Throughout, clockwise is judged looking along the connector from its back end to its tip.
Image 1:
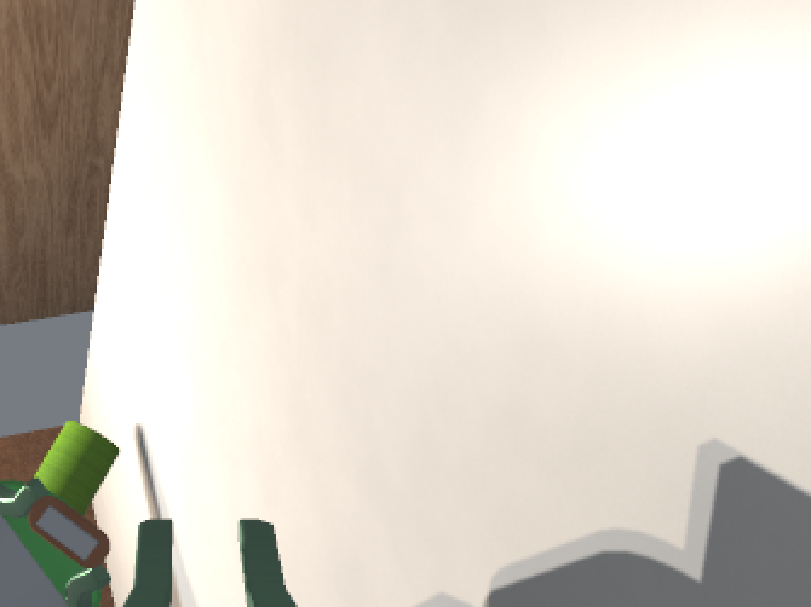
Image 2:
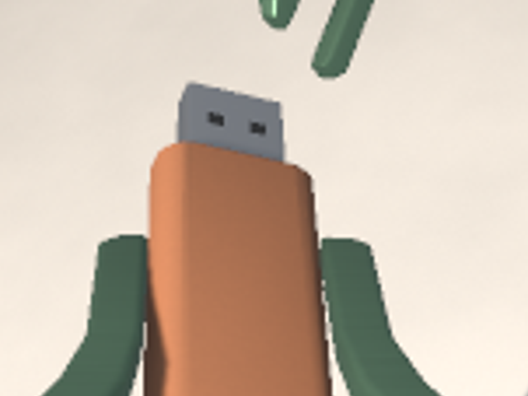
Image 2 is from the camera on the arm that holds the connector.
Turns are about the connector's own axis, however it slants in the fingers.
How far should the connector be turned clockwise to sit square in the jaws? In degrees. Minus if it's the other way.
-17
